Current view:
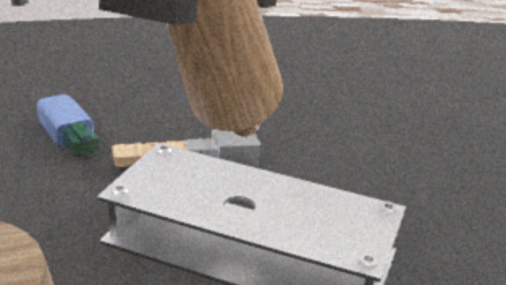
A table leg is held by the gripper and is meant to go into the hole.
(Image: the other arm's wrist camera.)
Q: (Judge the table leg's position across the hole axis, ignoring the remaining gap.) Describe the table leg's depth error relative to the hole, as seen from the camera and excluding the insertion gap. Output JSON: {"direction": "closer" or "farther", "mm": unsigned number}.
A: {"direction": "farther", "mm": 2.5}
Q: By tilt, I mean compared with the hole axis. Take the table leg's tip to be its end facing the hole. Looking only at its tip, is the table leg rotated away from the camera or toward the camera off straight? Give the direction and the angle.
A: Away from the camera, 32°
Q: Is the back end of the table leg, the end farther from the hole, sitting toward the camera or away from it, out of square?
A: Toward the camera
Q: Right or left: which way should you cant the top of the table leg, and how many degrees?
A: Right, 12 degrees
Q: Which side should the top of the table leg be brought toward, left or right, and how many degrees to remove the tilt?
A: Right, 12°
